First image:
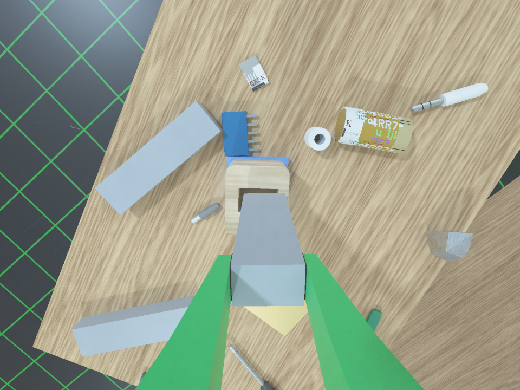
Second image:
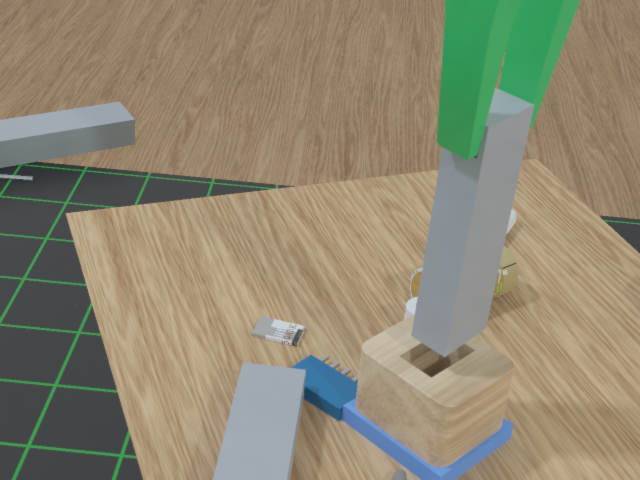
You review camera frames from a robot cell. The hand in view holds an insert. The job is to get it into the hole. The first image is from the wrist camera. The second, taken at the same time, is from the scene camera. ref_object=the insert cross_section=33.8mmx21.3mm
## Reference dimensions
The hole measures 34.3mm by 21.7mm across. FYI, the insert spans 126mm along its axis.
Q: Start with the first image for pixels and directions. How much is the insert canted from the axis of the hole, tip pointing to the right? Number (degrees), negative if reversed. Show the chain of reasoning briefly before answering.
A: Tip at [264, 205]
50 mm back along its center line: [265, 227]
If it were straight, that would be at [266, 225]
The difference has a component of 1.0 px to the left
At about 1.46 px/mm, that's 1.0 / 1.46 = 0.7 mm
Its rear end leans asin(0.7 / 50) = 1° that way, so its tip points to the right
Answer: 1
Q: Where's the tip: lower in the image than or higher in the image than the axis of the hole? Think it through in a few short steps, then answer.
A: Tip at [264, 205], hole at [258, 200]
Gap along the axis ≈ 11.5 mm
Pushed straight in, it lands at [264, 202]
Its miss has a component of 1.4 px toward the bottom of the picture
Scale that way ≈ 1.12 px/mm
Offset = 1.4 / 1.12 = 1.2 mm
Answer: Lower
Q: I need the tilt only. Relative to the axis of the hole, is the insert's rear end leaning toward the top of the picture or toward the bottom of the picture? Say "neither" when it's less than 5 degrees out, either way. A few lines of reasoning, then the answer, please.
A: Tip at [264, 205]
50 mm back along its center line: [265, 227]
If it were straight, that would be at [266, 225]
The difference has a component of 2.1 px toward the bottom of the picture
At about 1.39 px/mm, that's 2.1 / 1.39 = 1.5 mm
Its rear end leans asin(1.5 / 50) = 2° that way, so its tip points toward the top of the picture
Answer: neither
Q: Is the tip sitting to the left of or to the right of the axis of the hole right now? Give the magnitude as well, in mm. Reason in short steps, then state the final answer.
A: Tip at [264, 205], hole at [258, 200]
Gap along the axis ≈ 11.5 mm
Pushed straight in, it lands at [264, 202]
Its miss has a component of 5.9 px to the right
Scale that way ≈ 1.16 px/mm
Offset = 5.9 / 1.16 = 5.1 mm
Answer: Right, 5.1 mm
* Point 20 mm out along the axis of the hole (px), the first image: [258, 207]
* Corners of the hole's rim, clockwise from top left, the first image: [238, 188], [278, 189], [277, 213], [238, 212]
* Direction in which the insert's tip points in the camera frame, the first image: [0.00, -0.26, 0.97]
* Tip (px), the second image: [448, 332]
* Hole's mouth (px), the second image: [437, 353]
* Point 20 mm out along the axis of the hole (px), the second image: [442, 321]
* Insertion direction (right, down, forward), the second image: [-0.07, 0.84, 0.53]
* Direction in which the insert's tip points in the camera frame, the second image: [-0.08, 0.83, 0.56]
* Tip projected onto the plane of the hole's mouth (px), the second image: [445, 350]
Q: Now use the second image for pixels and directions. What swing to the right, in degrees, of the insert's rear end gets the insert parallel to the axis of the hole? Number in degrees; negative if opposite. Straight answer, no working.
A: -1
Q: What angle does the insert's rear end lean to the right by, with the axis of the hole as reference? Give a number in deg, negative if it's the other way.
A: 1
